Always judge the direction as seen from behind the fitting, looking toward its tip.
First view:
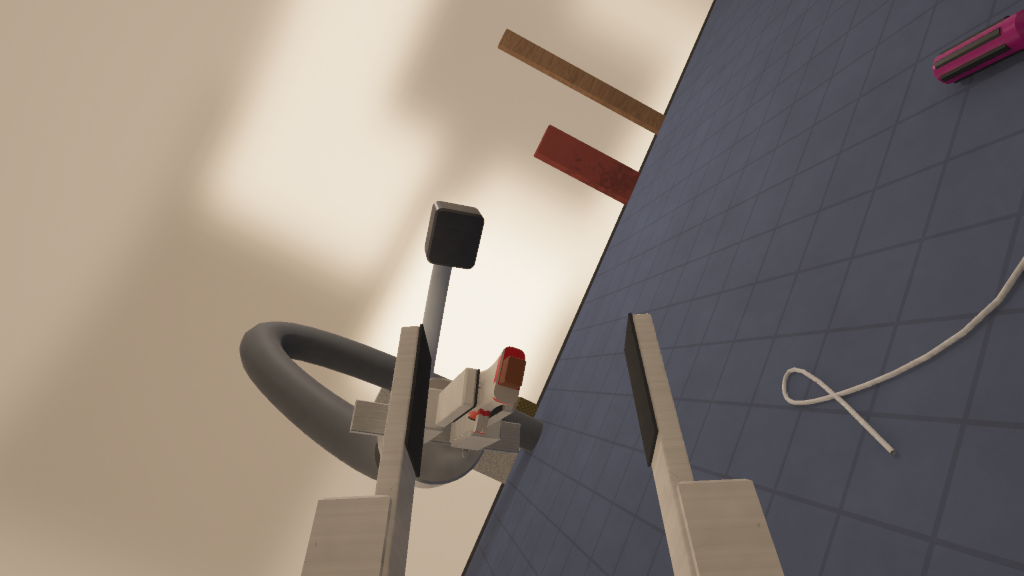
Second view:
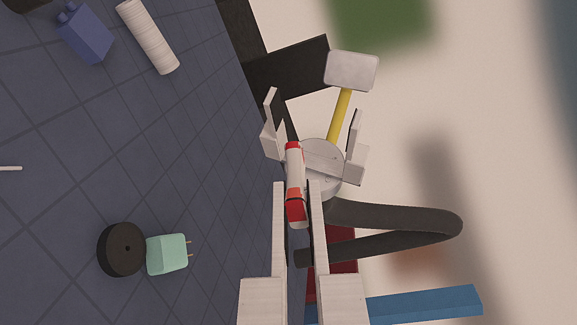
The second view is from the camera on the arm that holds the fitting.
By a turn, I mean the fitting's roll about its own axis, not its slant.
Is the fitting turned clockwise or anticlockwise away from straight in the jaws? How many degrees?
7° anticlockwise

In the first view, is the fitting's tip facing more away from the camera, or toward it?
Toward
